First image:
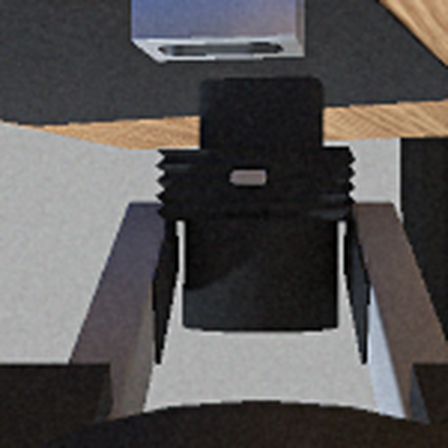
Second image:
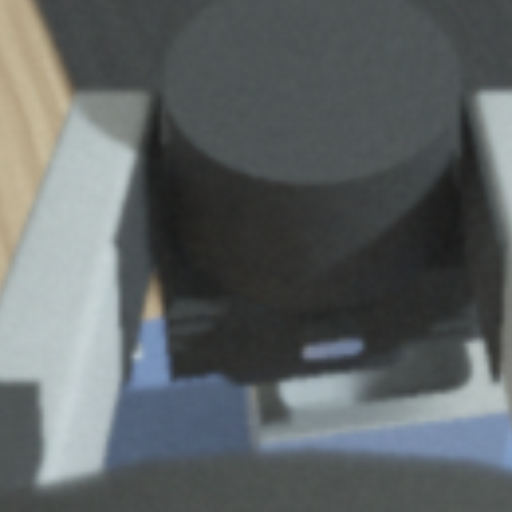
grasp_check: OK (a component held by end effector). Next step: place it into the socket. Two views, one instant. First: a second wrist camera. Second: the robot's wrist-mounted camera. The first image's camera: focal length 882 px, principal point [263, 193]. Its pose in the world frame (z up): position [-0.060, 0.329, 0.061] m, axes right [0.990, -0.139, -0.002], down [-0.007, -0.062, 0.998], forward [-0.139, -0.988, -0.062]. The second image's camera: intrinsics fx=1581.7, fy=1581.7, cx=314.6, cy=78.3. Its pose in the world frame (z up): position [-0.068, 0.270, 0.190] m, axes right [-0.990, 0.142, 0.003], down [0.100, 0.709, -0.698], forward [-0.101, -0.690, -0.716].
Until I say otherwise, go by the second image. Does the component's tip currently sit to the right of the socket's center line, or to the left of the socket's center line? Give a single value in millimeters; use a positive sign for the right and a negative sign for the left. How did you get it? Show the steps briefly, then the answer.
Tip at [311, 344], socket at [374, 366]
Gap along the axis ≈ 6.7 mm
Pushed straight in, it lands at [311, 375]
Its miss has a component of 62.9 px to the left
Scale that way ≈ 7.95 px/mm
Offset = 62.9 / 7.95 = 7.9 mm
Final answer: -7.9
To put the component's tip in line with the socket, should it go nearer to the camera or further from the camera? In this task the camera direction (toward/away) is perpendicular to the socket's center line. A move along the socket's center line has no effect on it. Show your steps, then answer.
The second image: tip at [311, 344], socket at [374, 366]
The first image: tip at [261, 82], socket at [221, 49]
Let g be the gap along the axis, d the offset away from the second image's camera, and s the offset to the right in the second image
s ≈ -7.9 mm
In the second image it looks 2.2 mm out along the axis: 0.56 g + 0.83 d + 0.03 s = 2.2
In the first image it looks 6.2 mm out along the axis: 0.98 g + 0.22 d = 6.2
Solving: g = 6.7 mm, d = -1.6 mm
Final answer: further
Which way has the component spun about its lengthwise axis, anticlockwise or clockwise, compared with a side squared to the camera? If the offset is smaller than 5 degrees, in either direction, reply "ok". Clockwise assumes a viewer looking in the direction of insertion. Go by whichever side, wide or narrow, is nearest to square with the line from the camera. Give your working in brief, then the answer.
Across its tip, its midline runs from [217, 357] to [403, 332]
Square to the camera, that would run from [217, 344] to [405, 344]
So it's rolled about 9° anticlockwise
Final answer: anticlockwise
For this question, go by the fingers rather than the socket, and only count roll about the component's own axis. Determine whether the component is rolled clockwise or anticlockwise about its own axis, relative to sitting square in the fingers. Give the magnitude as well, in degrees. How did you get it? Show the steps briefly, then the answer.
Across its tip, its midline runs from [217, 357] to [403, 332]
Square in the fingers, that would run from [217, 344] to [405, 344]
So it's rolled about 9° anticlockwise
Final answer: anticlockwise, 9 degrees
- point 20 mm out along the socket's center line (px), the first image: [220, 150]
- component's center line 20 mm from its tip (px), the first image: [261, 184]
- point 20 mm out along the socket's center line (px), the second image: [379, 269]
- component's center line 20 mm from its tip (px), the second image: [311, 242]
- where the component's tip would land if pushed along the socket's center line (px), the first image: [261, 48]
